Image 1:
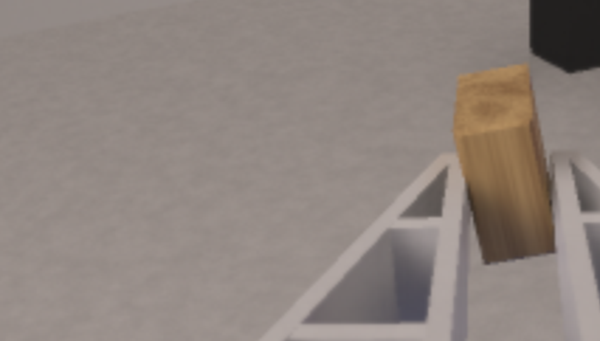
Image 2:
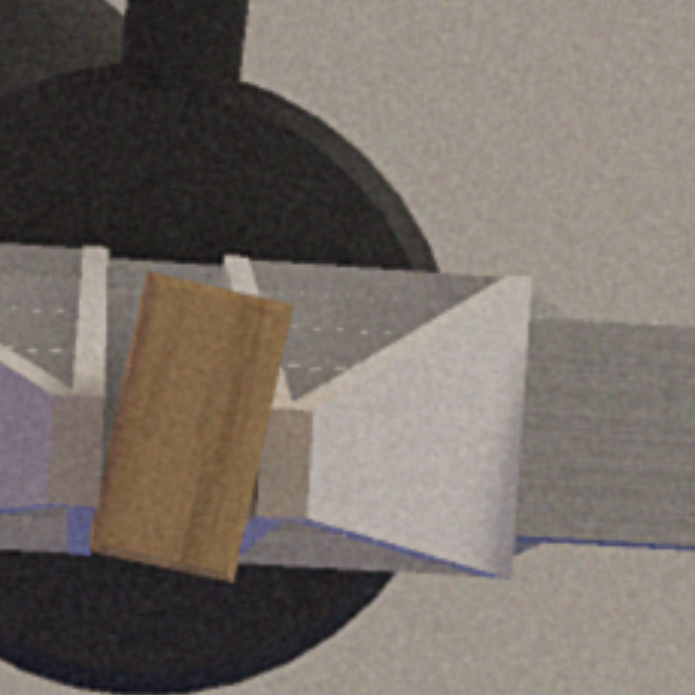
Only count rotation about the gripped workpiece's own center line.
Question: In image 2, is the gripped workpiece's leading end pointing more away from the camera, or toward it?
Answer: Toward
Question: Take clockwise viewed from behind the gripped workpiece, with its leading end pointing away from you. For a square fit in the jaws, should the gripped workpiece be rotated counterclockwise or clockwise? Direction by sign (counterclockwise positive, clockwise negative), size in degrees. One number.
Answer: -9
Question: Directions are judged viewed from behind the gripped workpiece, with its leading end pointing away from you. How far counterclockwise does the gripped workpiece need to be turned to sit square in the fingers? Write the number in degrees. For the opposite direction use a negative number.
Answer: -9
